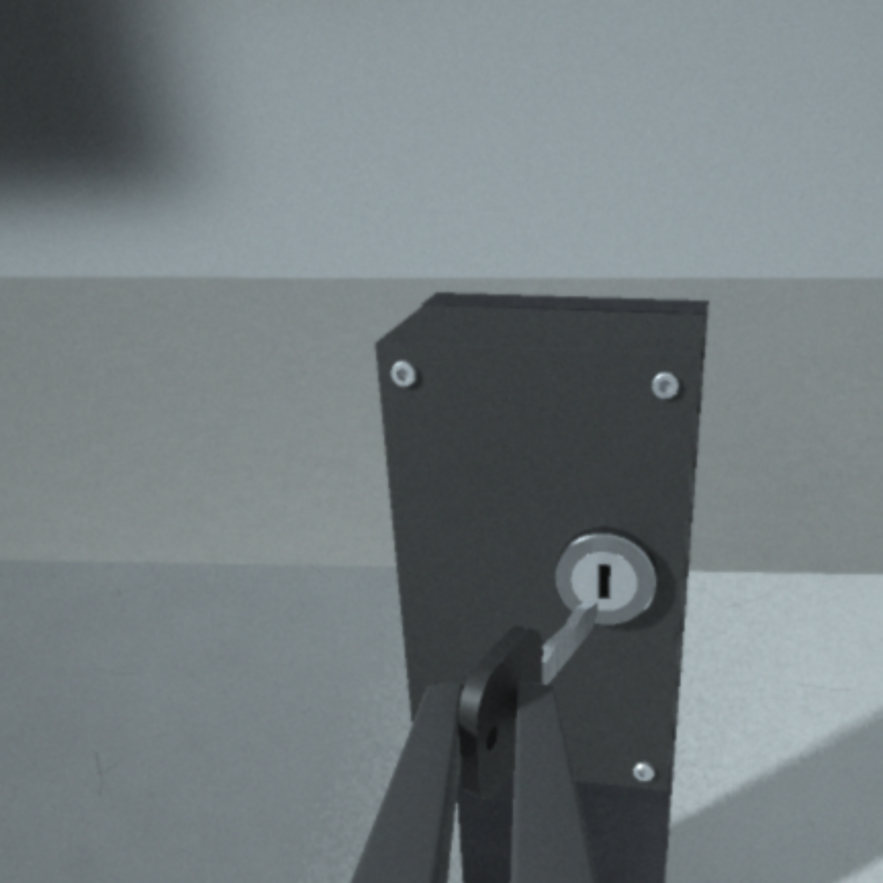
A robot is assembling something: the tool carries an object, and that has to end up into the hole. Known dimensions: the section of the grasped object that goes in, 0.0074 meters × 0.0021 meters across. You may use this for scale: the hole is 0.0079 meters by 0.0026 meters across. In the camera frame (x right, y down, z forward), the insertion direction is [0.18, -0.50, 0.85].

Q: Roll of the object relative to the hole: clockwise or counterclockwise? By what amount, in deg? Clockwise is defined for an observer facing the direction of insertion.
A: 1° clockwise
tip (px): (592, 605)
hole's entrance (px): (604, 581)
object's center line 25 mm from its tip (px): (538, 669)
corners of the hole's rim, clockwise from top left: (598, 563), (611, 564), (609, 599), (597, 598)
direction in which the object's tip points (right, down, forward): [0.41, -0.46, 0.78]
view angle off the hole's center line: 29°
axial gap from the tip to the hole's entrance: 11.1 mm
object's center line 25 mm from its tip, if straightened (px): (572, 676)
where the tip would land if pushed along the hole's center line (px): (600, 579)
